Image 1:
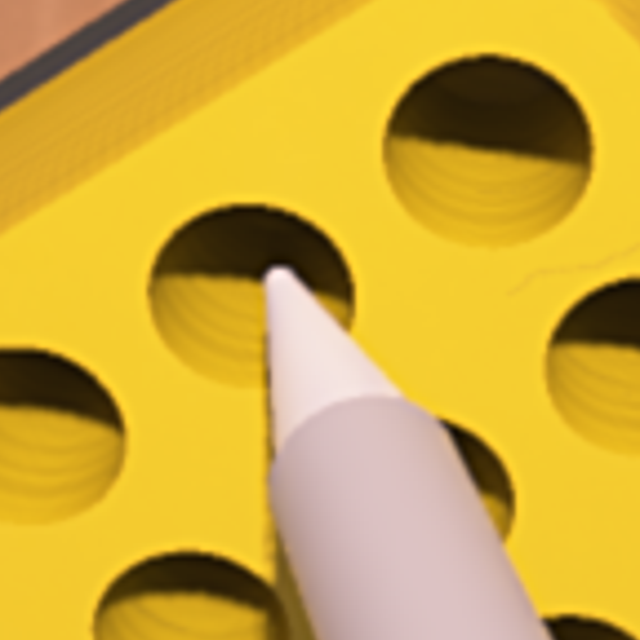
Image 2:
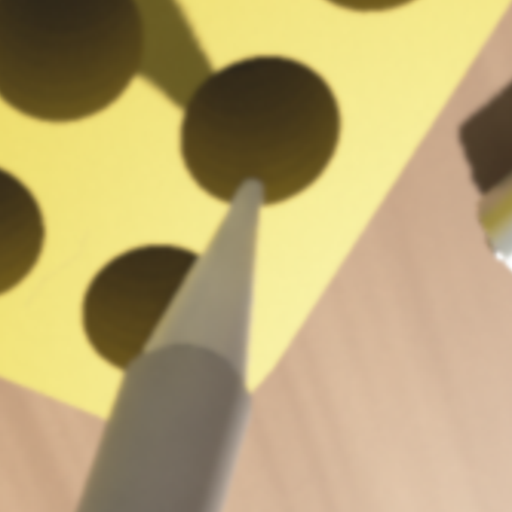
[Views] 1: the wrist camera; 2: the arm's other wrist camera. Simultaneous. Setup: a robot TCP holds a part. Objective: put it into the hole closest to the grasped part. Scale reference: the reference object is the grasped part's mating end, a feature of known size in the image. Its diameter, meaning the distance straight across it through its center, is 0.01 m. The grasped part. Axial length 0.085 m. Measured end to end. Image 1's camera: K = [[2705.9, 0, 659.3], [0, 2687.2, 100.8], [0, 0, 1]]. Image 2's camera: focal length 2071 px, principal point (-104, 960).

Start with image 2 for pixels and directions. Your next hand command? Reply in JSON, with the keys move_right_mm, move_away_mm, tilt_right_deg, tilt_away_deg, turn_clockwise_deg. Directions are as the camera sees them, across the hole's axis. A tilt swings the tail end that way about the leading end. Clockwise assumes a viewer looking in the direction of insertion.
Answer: {"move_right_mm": 1.2, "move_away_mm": -3.4, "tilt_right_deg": 15, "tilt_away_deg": -6, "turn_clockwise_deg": 0}
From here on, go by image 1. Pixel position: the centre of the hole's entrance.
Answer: (252, 297)
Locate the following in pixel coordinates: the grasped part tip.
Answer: (279, 282)
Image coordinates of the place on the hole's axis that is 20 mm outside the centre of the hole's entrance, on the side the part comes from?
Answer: (217, 432)
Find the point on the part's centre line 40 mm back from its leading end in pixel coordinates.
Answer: (404, 576)
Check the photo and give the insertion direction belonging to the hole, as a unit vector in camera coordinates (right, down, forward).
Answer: [-0.03, -0.36, 0.93]
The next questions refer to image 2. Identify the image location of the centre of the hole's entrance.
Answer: (259, 133)
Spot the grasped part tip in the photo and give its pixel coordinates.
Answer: (251, 189)
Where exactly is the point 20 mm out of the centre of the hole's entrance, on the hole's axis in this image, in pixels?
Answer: (272, 248)
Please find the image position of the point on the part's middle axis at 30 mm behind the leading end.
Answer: (181, 410)
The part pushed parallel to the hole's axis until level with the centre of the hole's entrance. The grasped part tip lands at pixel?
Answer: (250, 170)
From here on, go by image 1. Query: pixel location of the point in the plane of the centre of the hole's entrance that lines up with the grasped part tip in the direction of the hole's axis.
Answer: (284, 261)
